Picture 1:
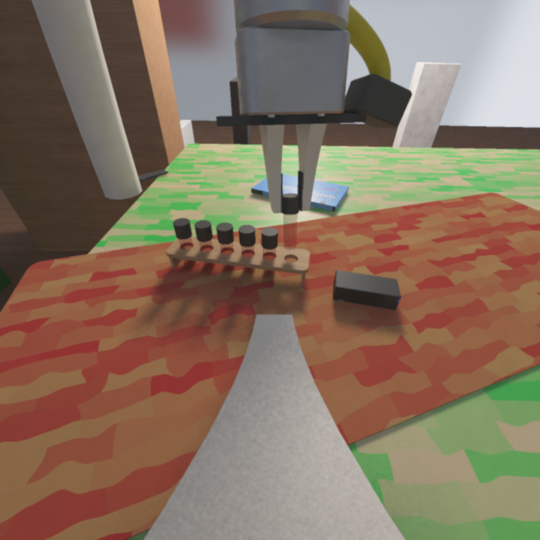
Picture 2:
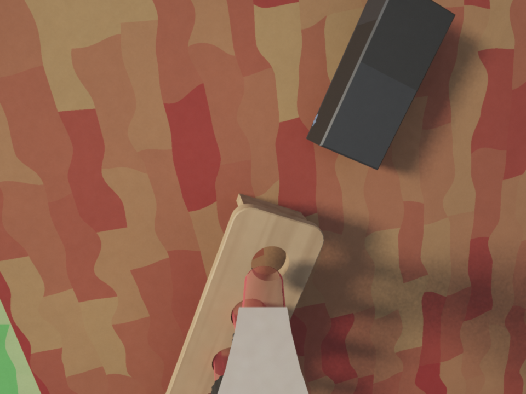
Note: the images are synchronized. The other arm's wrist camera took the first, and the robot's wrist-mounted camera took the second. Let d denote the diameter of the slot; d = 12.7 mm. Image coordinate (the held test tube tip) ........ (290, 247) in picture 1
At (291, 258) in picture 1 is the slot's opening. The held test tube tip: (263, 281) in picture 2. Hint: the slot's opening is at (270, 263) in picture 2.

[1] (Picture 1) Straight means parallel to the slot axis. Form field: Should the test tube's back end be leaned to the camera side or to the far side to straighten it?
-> The back end should be leaned 10.0° to the camera side.
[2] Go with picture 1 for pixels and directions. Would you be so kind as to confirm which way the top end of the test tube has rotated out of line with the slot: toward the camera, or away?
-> Away
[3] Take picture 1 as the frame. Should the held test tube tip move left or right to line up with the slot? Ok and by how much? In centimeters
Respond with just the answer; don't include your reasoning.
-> Right, 0.2 cm
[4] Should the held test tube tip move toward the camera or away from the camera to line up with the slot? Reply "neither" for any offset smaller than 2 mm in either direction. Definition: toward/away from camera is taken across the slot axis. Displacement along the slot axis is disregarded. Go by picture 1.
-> Toward
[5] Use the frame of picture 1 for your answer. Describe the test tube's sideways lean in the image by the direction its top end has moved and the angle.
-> Left, 3.5°
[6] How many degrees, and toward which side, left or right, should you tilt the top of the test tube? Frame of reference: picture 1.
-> 3.5 degrees, right
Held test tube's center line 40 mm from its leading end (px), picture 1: (290, 203)
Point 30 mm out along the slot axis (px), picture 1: (293, 230)
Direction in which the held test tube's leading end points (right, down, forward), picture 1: [0.02, 0.89, 0.46]
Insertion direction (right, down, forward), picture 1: [-0.02, 0.79, 0.61]
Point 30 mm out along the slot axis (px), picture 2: (294, 320)
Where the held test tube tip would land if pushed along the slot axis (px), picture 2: (258, 266)
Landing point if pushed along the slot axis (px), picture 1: (289, 255)
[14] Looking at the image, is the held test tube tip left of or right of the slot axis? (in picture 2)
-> Left
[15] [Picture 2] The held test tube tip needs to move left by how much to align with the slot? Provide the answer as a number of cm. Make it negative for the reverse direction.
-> -0.4
